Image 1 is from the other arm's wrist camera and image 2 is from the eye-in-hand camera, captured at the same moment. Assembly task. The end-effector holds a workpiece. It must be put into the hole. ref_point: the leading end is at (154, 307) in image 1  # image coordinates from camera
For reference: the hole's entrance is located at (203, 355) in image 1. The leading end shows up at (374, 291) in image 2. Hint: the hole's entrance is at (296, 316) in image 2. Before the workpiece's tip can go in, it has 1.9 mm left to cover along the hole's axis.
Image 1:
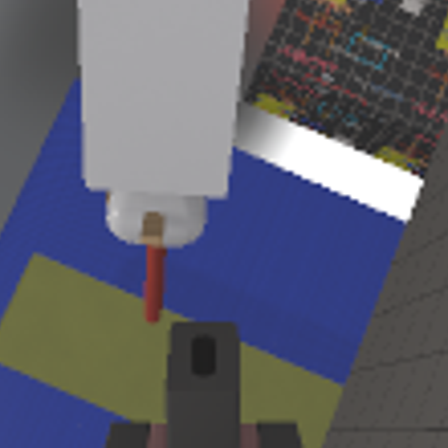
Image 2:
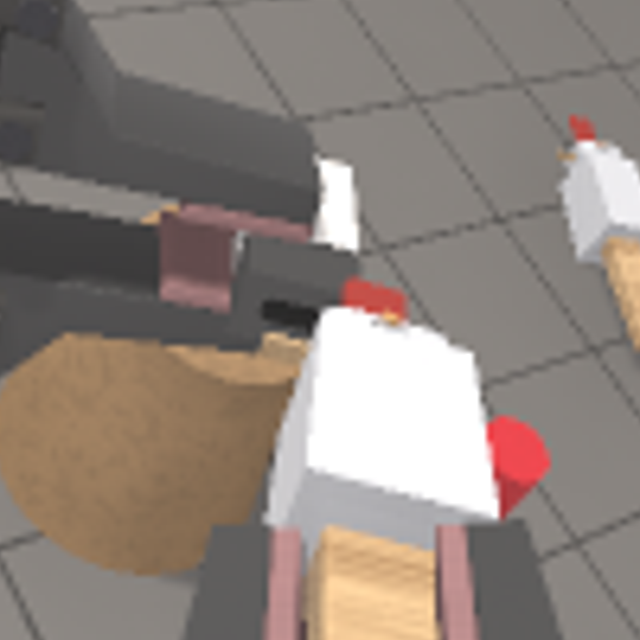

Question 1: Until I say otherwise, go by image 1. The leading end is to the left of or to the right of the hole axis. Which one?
left
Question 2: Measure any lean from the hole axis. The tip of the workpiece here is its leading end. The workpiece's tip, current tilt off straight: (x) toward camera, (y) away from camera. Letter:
y
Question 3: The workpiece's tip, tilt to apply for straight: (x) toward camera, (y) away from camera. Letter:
x
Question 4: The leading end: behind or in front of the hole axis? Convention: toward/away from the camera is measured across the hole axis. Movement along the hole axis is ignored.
behind
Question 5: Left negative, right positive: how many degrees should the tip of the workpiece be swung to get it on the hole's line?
3°
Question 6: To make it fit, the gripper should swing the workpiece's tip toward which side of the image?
Right
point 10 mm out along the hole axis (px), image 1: (203, 284)
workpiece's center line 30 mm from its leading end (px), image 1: (163, 89)
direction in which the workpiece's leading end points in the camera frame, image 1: [-0.06, 0.87, 0.48]
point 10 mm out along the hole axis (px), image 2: (296, 359)
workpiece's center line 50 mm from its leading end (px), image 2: (372, 582)
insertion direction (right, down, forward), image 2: [-0.02, -0.40, 0.91]
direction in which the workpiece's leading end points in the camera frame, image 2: [0.03, -0.45, 0.89]
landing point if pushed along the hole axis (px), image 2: (374, 284)
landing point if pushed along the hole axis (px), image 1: (154, 320)
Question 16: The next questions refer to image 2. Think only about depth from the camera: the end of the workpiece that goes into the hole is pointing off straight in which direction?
Toward the camera
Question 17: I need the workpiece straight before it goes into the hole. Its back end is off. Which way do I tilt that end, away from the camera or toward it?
Toward the camera.
